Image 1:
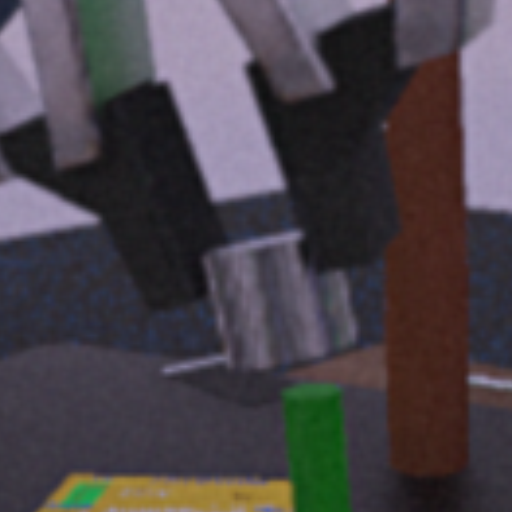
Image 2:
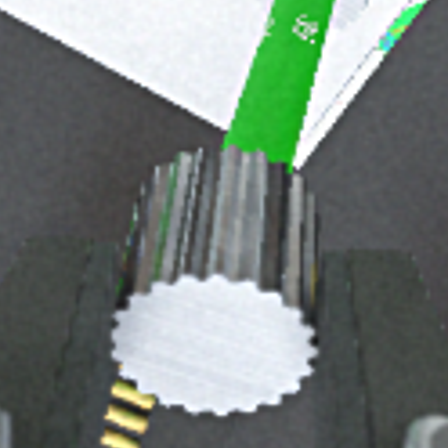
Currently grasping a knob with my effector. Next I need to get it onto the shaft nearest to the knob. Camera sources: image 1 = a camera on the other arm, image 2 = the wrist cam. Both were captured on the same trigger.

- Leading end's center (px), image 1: (292, 353)
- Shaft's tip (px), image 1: (311, 390)
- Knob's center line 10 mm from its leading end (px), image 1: (276, 277)
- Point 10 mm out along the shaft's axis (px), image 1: (305, 317)
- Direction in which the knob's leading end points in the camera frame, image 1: [0.21, 0.97, 0.11]
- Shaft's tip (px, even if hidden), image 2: (241, 208)
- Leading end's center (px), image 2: (227, 214)
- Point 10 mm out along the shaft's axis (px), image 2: (218, 284)
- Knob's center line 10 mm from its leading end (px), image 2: (217, 301)
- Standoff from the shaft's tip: 6.4 mm
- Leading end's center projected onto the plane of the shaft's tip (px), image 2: (242, 168)
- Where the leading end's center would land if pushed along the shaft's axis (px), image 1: (296, 401)
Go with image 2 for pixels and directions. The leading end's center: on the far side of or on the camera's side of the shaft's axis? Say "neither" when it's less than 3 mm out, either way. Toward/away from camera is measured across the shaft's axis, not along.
Camera's side
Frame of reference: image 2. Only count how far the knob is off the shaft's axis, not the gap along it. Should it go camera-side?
No.
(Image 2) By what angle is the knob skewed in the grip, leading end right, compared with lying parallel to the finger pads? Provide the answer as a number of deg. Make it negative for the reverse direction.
3
